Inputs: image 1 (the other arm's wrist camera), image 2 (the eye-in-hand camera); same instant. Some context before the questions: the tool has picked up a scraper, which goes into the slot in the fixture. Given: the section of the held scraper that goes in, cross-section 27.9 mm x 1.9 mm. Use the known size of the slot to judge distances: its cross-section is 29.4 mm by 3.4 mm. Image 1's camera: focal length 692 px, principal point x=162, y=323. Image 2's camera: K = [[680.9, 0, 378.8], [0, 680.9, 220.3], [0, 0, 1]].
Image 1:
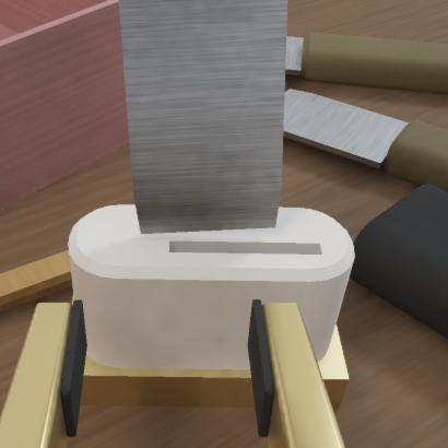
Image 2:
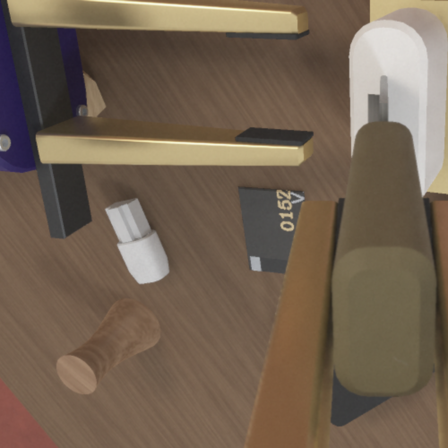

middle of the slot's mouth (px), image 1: x=245, y=247
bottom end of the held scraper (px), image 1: x=207, y=230
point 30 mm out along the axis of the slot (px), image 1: x=263, y=104
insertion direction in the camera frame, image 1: [-0.02, 0.69, 0.72]
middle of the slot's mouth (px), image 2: x=373, y=144
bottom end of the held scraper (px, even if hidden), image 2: x=383, y=122
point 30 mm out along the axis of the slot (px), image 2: x=337, y=181
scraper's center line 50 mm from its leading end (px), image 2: x=383, y=174
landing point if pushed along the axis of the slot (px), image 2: x=385, y=121
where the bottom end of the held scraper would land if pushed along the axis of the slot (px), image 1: x=207, y=235
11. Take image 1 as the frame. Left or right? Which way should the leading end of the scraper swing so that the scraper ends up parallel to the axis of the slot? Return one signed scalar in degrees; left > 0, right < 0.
6
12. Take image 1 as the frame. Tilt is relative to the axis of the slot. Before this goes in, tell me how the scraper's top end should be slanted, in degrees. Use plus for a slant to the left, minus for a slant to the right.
-6°
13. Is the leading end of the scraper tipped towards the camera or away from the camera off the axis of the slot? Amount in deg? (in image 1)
towards, 16 degrees
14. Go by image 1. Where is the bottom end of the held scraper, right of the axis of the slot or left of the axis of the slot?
left
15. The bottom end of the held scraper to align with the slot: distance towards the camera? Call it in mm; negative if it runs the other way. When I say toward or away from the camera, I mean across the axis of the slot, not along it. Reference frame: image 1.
2.5
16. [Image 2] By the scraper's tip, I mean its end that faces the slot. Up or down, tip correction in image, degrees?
Up 4°
